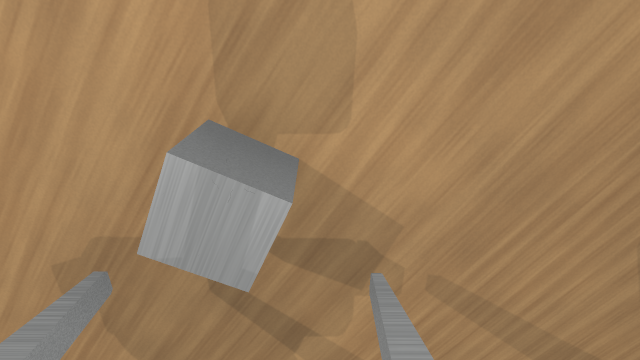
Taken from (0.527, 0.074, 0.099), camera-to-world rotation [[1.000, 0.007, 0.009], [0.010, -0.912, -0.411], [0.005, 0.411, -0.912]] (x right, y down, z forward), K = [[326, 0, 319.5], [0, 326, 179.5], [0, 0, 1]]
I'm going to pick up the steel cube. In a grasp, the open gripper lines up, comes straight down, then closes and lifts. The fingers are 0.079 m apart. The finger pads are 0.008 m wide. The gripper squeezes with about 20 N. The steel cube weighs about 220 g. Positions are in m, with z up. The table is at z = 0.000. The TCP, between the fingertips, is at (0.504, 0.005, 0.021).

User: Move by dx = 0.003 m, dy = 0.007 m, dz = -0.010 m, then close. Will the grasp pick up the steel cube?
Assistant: No
